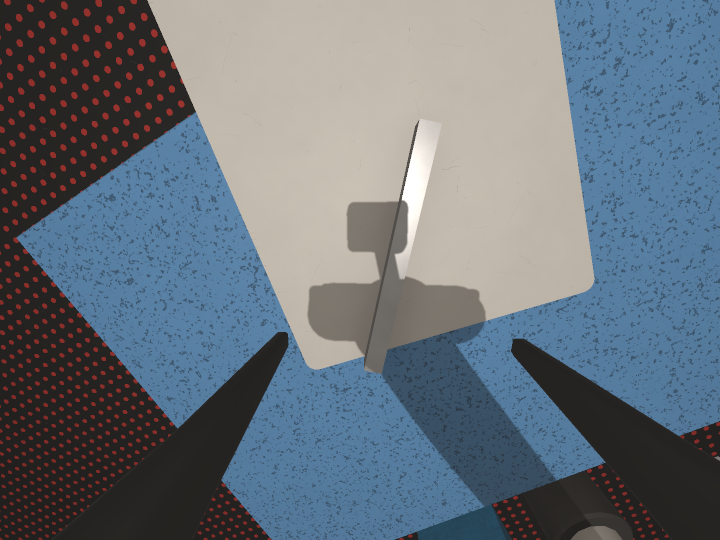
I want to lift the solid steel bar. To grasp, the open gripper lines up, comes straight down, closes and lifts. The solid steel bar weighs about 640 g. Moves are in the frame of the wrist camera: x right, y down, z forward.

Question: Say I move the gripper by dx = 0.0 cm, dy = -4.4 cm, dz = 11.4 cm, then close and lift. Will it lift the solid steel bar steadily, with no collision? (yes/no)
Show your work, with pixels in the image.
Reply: Open fingertips: (322, 258) and (438, 260)
Their height above the table: 1.3 cm
Way in: clear.
The fingers overlap it by 0.7 cm from their tips.
Width at the pads: 1.8 cm
Once gripped, the pads press on it about 5° from head-on.
Weight: about 640 g
Center of mass: (397, 259), 0.1 cm horizontally from the middle of where it's gripped
The pads can hold that.
Answer: yes

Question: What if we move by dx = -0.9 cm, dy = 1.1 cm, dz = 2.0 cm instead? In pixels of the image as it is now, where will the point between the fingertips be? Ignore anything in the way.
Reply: (376, 351)

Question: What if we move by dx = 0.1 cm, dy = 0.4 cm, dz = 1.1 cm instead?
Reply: (397, 344)

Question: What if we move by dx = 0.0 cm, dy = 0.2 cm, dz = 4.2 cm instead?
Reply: (389, 326)

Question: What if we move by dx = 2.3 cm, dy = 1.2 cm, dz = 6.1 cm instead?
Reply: (417, 335)
